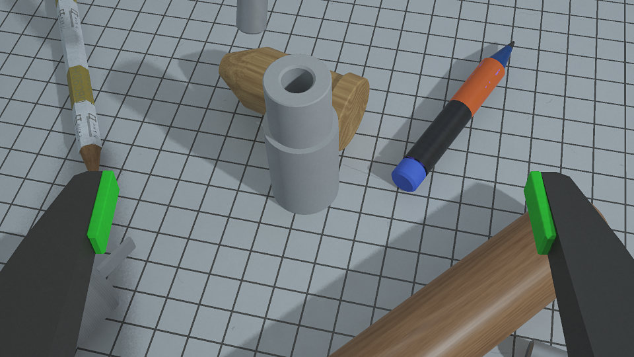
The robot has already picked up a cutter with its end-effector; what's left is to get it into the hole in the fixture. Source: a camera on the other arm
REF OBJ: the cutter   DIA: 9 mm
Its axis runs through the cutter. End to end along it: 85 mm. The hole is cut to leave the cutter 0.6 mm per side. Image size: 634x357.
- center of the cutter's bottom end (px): (251, 28)
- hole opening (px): (296, 78)
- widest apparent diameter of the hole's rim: 33 px
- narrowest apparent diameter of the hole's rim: 25 px
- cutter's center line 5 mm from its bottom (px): (251, 13)
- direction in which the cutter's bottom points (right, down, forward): [-0.11, 0.79, 0.61]
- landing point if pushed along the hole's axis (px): (256, 64)
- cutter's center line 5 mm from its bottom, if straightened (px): (249, 16)
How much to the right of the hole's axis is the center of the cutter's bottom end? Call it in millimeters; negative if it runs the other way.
-12.1
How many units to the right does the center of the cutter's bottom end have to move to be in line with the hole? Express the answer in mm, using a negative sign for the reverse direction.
12.1
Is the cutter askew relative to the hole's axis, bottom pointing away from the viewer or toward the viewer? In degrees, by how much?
toward, 19°
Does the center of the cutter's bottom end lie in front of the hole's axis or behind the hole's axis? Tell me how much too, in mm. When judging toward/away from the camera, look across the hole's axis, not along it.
behind, 7.5 mm
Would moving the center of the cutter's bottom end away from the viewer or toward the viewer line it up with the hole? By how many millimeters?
toward, 7.5 mm
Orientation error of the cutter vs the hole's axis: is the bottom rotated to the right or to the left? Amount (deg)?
left, 10°
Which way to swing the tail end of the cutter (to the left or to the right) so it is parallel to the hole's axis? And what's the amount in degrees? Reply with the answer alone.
left, 10°
